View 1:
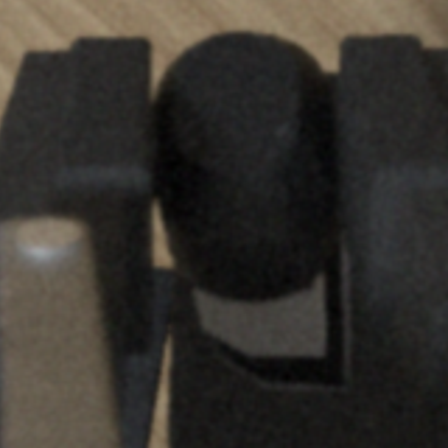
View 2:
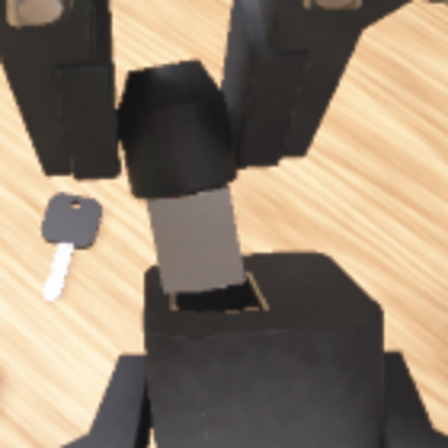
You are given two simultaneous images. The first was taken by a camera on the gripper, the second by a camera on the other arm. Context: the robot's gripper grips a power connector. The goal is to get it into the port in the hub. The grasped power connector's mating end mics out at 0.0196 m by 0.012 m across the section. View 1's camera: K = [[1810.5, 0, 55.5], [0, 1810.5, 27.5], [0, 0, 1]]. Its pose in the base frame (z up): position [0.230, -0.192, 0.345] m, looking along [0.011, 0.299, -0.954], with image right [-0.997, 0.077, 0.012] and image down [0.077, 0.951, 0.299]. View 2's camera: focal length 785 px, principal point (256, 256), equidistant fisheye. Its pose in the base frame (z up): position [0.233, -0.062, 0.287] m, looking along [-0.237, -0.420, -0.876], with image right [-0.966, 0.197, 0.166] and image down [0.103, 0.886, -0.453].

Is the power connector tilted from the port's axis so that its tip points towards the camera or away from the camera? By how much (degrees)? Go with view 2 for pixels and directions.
Away, 1 deg

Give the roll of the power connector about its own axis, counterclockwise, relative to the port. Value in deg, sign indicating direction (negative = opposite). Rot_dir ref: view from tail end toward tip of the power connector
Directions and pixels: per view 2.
0

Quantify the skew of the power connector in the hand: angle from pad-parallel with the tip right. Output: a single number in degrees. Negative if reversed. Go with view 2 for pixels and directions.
7

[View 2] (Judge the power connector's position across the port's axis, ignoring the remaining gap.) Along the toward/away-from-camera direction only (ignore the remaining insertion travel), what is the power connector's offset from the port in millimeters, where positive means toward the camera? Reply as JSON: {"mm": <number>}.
{"mm": -1}

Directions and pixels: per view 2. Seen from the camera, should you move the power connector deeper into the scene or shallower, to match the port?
Shallower

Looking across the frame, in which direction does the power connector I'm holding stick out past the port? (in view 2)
To the left.

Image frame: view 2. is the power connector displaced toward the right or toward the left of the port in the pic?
toward the left

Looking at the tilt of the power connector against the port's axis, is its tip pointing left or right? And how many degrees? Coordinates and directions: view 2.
Right, 6 deg

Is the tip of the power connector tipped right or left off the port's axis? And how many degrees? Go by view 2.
Right, 6 deg

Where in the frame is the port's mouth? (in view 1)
(281, 291)

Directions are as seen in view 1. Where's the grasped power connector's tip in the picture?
(263, 266)

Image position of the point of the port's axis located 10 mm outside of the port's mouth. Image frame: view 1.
(286, 247)

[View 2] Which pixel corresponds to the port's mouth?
(214, 293)

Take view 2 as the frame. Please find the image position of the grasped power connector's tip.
(200, 275)

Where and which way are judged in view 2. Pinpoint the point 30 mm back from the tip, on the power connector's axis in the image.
(166, 84)

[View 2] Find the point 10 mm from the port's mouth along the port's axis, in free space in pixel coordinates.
(210, 230)

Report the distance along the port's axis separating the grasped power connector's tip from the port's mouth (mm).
3 mm

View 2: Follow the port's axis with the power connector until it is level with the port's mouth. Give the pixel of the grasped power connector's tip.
(202, 292)

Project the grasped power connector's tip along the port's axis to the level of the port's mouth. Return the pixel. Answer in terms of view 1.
(262, 279)
